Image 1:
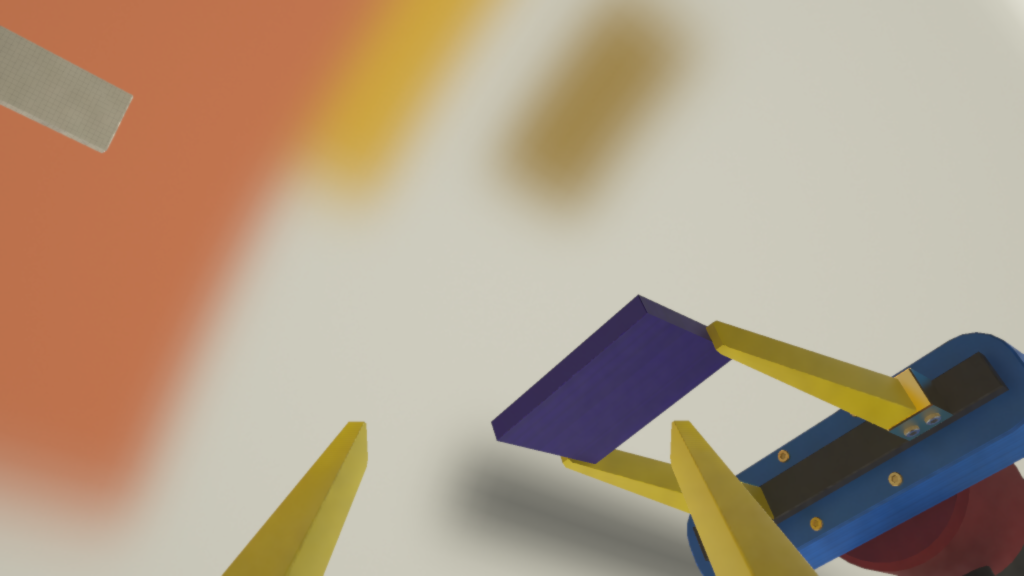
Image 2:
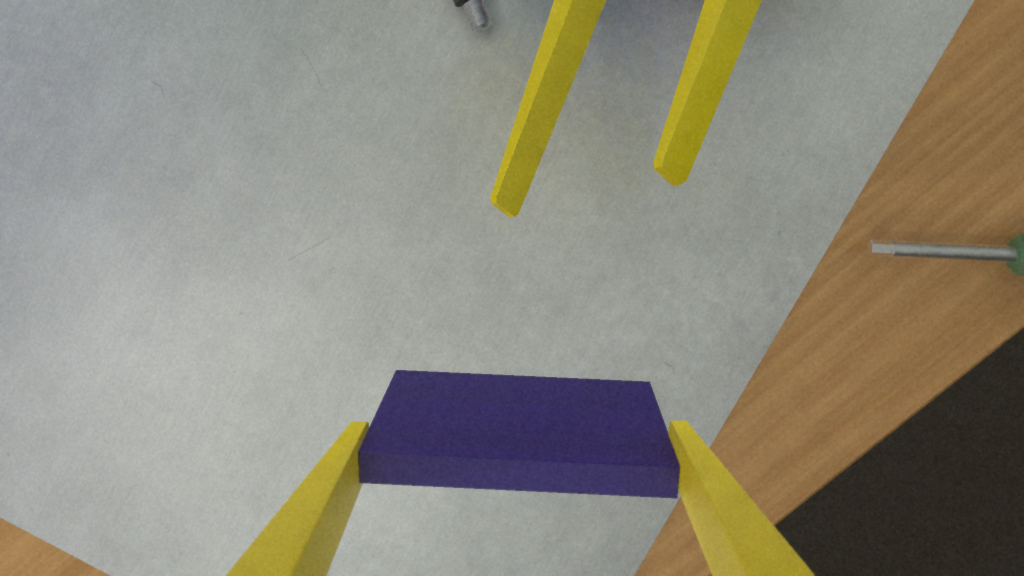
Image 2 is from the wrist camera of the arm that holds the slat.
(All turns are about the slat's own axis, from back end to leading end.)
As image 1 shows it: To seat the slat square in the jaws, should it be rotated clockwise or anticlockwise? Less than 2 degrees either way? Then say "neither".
Clockwise
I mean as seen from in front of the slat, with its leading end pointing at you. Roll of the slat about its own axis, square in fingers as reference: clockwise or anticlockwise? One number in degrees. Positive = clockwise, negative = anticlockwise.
-3
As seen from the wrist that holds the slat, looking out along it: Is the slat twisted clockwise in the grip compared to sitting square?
Yes
